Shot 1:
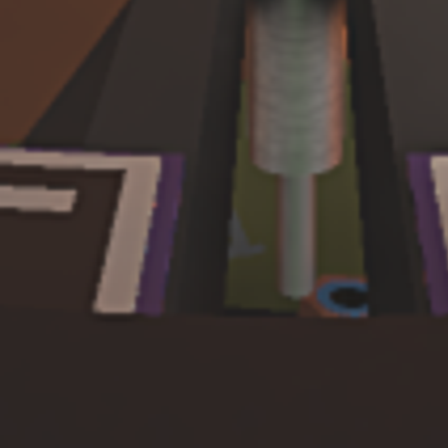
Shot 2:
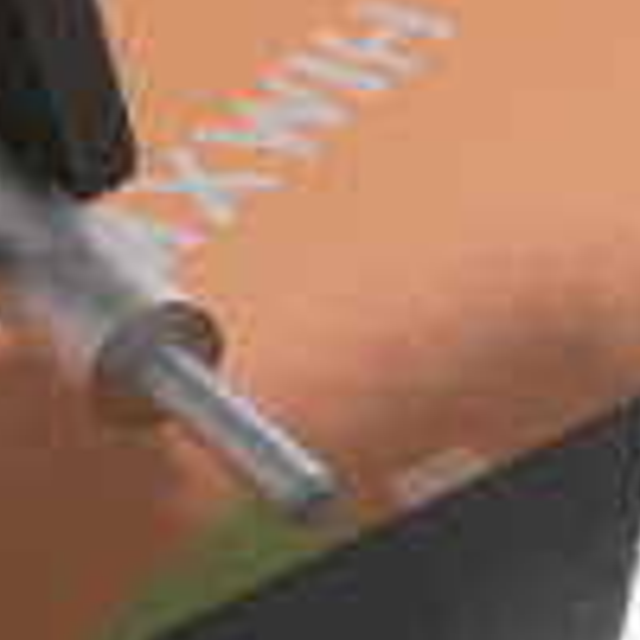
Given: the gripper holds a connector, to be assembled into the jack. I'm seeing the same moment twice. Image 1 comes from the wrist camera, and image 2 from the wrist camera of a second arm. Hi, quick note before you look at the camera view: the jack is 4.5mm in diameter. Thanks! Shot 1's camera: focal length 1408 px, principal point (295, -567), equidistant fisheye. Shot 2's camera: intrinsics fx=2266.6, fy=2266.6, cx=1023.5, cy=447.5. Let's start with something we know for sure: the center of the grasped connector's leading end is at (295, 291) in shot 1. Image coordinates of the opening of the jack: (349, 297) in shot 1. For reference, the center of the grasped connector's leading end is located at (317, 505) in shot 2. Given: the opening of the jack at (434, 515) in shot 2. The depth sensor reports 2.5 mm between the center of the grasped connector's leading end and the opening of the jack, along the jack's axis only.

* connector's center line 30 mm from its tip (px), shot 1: (295, 50)
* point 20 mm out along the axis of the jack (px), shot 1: (371, 147)
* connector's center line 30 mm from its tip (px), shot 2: (59, 282)
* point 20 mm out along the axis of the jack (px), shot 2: (282, 353)
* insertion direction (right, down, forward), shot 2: [0.66, 0.53, -0.53]
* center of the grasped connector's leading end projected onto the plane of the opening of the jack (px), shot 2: (337, 527)
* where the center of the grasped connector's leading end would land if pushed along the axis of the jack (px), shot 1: (293, 308)
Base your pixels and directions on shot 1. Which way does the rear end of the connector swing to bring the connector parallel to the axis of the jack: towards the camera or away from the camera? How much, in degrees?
away, 1 degree
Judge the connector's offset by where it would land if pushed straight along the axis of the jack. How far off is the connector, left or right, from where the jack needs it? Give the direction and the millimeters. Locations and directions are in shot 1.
5.9 mm left
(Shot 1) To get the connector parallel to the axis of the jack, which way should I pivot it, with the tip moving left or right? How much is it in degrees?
left, 6 degrees
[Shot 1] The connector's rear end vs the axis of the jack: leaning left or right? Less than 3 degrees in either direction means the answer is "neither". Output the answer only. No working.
left
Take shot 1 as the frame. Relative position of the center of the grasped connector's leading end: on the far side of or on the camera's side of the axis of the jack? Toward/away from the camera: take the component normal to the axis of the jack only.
camera's side
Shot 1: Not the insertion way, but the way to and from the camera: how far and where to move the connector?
3.6 mm farther from the camera
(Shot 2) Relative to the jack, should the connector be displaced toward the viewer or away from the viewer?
Away from the viewer
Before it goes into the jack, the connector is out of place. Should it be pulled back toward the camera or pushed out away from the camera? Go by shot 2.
Pushed out
